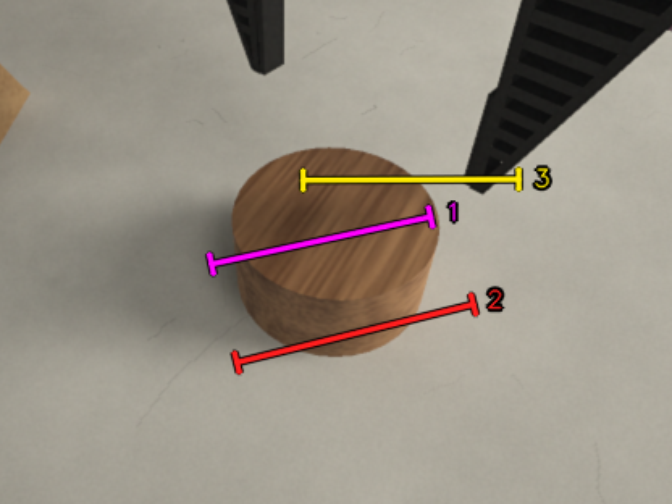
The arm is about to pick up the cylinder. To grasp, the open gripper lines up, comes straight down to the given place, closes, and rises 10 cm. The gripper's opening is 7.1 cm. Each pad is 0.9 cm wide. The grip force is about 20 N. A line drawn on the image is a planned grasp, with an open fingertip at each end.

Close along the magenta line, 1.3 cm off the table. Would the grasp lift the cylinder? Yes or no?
Yes
